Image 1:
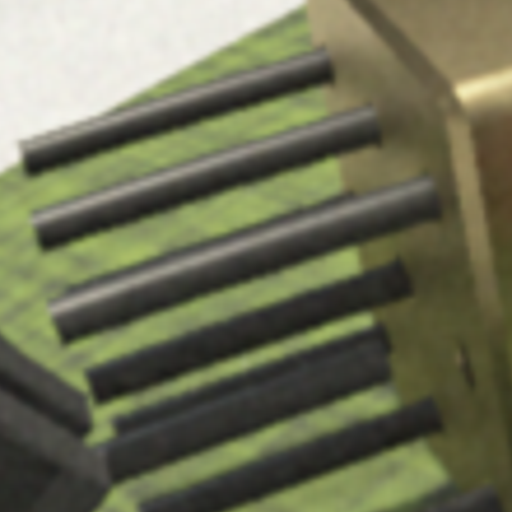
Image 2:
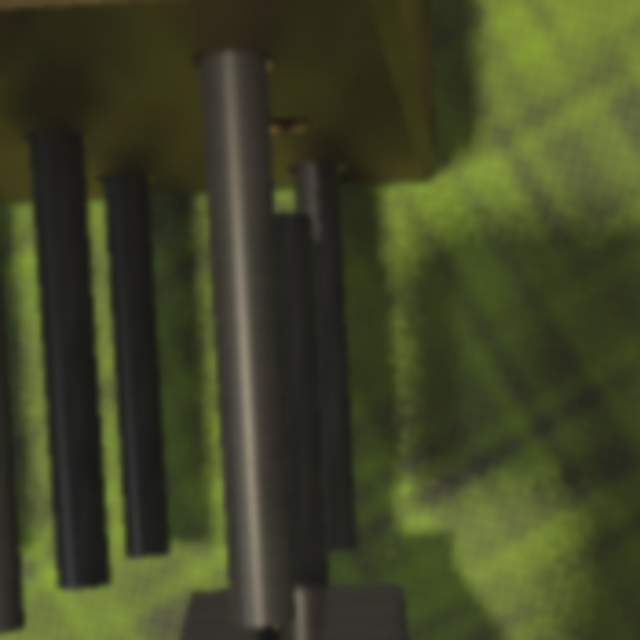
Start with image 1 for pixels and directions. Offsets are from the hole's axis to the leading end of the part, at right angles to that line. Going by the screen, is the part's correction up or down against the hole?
The correction is down on the screen.
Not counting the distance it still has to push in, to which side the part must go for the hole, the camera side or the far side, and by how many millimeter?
To the far side, 2 mm.
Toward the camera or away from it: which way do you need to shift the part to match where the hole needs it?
Away
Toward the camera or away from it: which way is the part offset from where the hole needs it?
Toward
